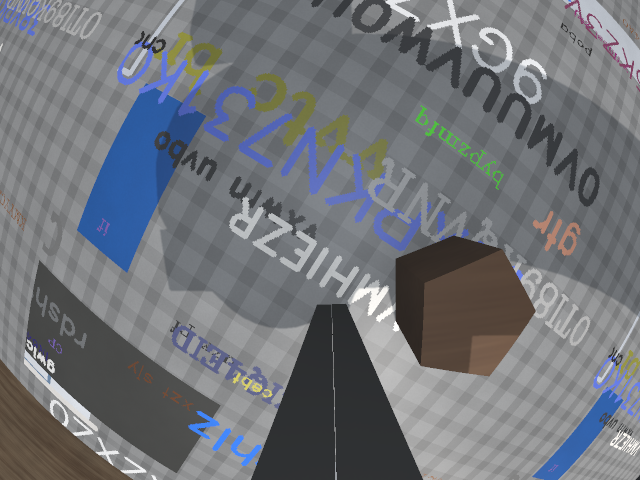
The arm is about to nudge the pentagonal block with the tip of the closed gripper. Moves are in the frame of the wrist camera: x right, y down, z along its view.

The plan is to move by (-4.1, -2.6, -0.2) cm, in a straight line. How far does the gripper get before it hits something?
All the way

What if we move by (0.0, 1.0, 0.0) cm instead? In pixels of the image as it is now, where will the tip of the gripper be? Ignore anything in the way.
(331, 341)

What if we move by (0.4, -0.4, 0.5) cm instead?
(340, 306)
